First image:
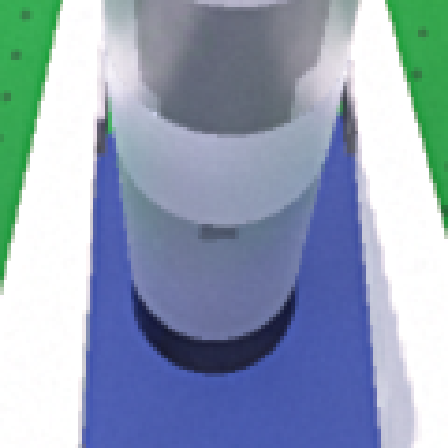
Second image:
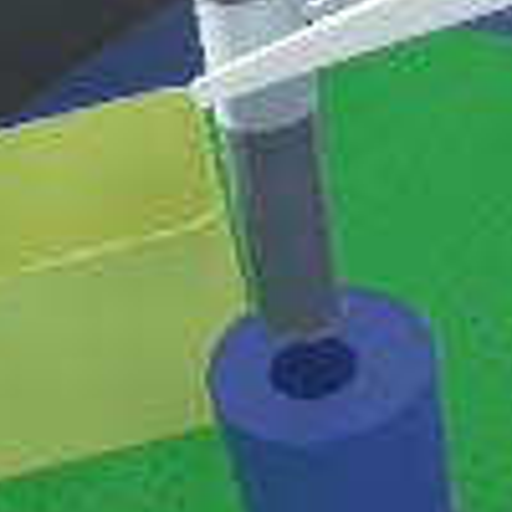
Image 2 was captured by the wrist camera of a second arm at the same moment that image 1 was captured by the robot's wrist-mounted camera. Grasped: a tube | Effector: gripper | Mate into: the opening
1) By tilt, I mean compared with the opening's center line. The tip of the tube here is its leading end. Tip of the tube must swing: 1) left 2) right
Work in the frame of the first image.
2
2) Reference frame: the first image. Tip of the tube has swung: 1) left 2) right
1
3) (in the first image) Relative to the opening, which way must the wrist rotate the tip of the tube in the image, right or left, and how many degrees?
Right, 3 degrees
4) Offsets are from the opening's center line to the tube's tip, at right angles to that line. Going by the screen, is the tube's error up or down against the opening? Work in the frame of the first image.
The error is up on the screen.
